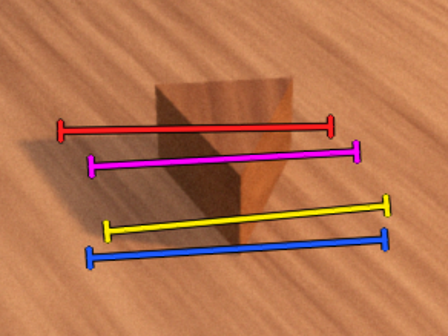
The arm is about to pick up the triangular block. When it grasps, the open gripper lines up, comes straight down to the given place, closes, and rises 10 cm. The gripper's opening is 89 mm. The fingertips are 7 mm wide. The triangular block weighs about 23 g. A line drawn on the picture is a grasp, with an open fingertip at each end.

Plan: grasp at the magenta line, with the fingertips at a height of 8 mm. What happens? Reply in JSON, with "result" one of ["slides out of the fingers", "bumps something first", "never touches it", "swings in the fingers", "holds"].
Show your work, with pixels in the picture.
Open fingertips: [91, 166] and [356, 151]
Way in: clear.
The fingers overlap it by 23 mm from their tips.
Width at the pads: 39 mm
Once gripped, the pads press on it about 25° from head-on.
Weight: about 23 g
Center of mass: [229, 150], 6 mm horizontally from the middle of where it's gripped
The pads can hold that.
Answer: {"result": "holds"}
